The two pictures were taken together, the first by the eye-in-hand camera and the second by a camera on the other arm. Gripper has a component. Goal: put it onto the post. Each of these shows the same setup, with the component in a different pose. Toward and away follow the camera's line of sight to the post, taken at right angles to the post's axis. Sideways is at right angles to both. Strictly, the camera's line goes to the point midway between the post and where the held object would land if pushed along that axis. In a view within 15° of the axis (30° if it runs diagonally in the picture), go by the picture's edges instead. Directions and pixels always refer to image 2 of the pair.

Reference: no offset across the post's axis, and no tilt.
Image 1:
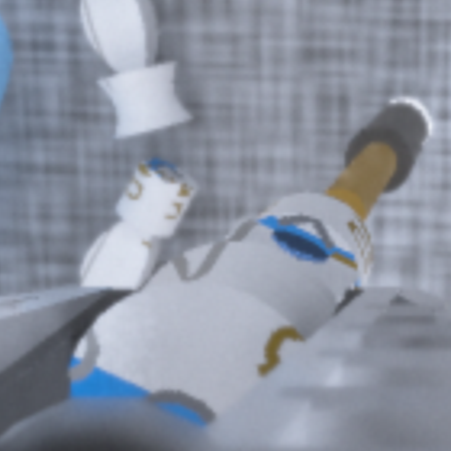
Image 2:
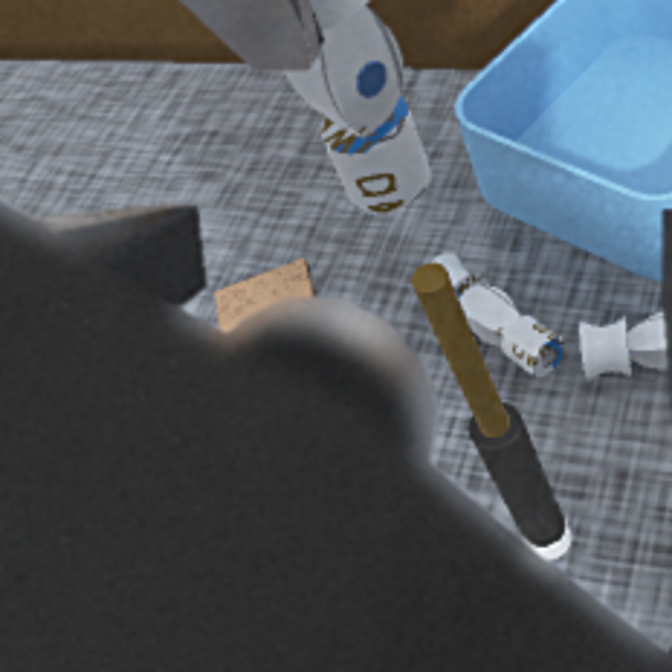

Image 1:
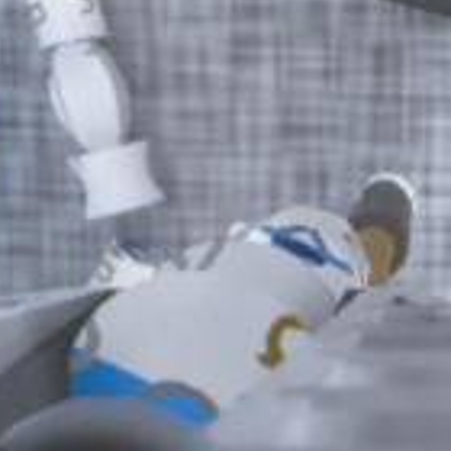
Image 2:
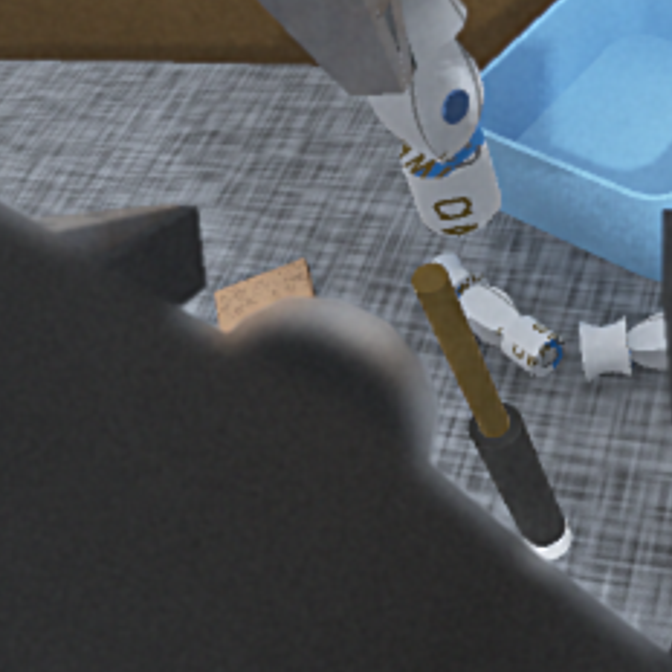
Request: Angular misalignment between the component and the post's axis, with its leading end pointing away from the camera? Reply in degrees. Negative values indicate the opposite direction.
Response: -2

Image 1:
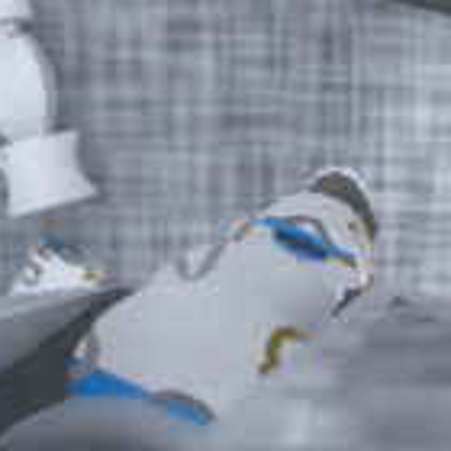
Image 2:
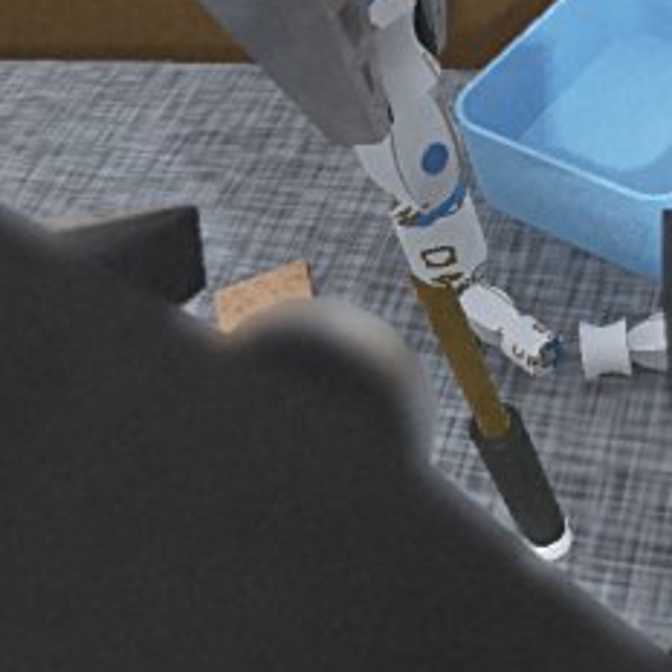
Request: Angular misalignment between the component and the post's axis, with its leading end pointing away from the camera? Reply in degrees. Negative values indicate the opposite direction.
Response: -9
